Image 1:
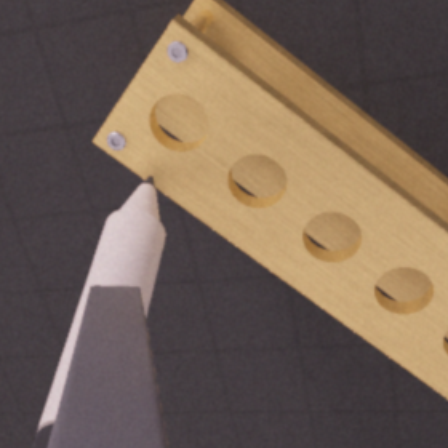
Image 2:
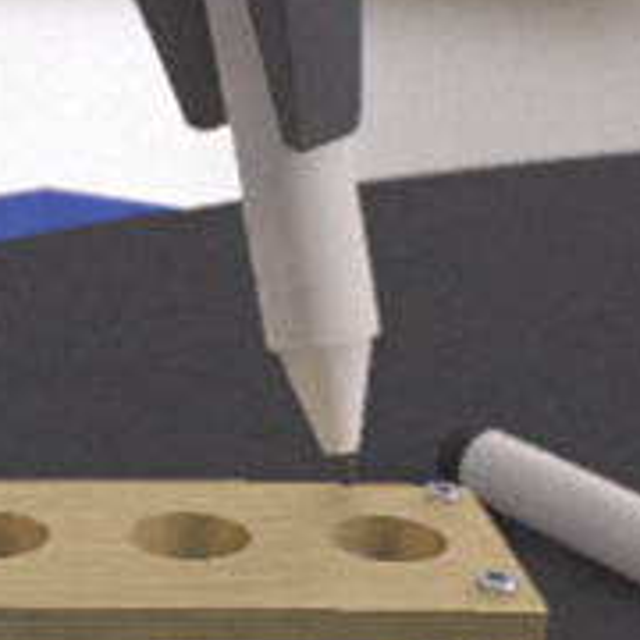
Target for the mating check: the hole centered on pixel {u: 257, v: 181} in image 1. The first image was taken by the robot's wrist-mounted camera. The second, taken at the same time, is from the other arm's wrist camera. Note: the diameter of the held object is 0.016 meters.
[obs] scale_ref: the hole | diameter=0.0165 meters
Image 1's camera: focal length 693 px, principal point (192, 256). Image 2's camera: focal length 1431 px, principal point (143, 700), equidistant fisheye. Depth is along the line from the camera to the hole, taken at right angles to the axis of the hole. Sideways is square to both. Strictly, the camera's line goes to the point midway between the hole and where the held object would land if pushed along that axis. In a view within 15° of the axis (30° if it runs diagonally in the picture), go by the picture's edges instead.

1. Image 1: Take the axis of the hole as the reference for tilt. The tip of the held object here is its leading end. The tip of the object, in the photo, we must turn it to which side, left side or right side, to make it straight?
right
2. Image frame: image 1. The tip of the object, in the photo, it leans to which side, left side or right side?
left
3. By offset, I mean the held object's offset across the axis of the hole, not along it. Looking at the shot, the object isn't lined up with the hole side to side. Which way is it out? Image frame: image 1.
Left
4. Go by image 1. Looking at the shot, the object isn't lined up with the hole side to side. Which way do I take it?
Right
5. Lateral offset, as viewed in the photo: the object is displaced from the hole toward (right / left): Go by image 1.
Left
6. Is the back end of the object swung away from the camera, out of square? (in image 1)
Yes
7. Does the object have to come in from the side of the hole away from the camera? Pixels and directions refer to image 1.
Yes
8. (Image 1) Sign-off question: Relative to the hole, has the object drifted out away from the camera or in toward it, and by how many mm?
Out away from the camera, 13 mm
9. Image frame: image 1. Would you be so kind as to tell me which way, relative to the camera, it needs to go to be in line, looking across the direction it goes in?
Toward the camera
